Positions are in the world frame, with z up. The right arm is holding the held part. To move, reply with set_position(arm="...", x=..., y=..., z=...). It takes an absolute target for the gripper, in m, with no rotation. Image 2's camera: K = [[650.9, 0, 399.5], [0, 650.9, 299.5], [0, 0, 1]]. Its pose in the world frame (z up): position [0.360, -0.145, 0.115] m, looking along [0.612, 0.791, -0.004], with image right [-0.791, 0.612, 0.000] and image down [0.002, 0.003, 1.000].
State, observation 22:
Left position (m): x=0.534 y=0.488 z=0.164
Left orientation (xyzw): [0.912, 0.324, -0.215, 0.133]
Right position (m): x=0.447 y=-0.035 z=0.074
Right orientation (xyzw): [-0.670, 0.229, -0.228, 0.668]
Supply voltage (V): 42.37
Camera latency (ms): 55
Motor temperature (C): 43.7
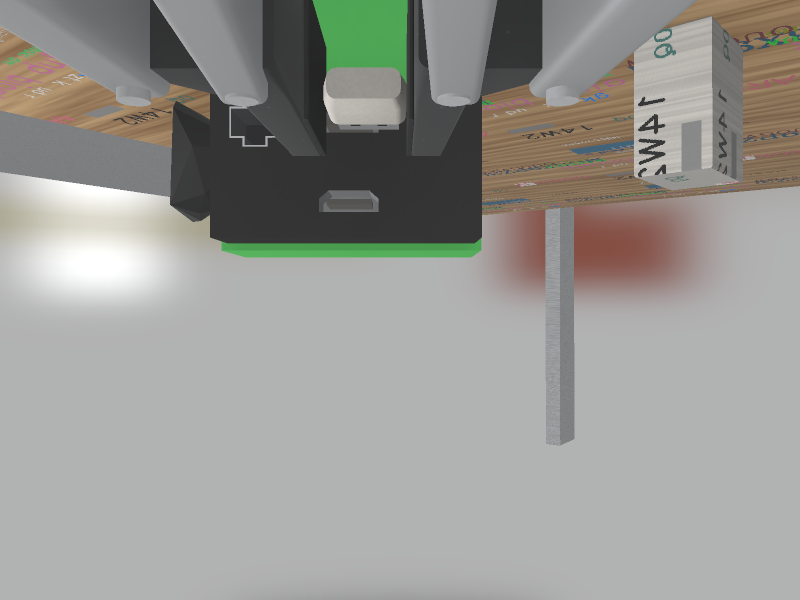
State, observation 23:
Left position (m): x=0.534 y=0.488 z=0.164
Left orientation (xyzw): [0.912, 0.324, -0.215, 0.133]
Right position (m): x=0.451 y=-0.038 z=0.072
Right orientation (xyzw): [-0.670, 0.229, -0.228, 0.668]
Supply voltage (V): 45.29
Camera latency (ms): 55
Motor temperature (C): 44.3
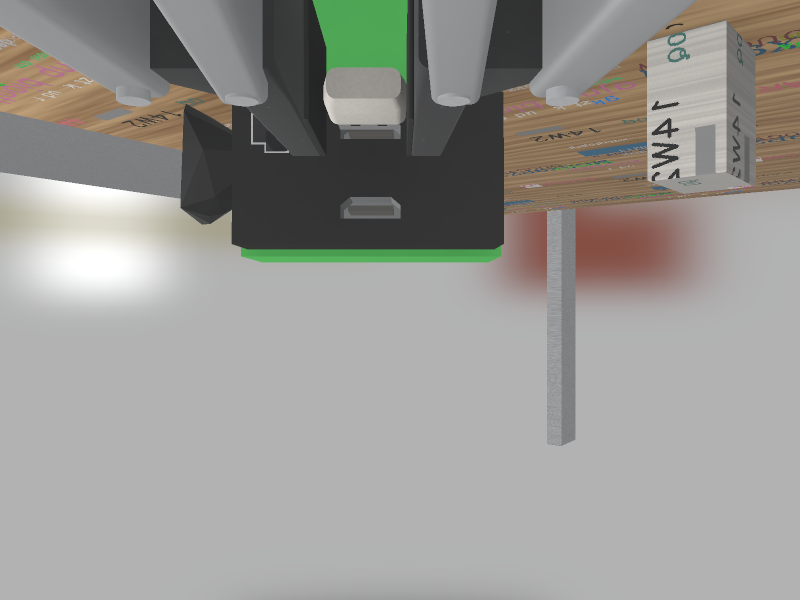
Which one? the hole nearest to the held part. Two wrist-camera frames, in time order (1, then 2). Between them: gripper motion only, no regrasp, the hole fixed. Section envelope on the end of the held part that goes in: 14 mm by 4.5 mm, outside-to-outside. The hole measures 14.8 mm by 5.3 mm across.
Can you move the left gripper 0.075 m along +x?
set_position(arm="left", x=0.609, y=0.488, z=0.164)
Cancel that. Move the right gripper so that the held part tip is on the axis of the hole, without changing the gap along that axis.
set_position(arm="right", x=0.451, y=-0.038, z=0.072)
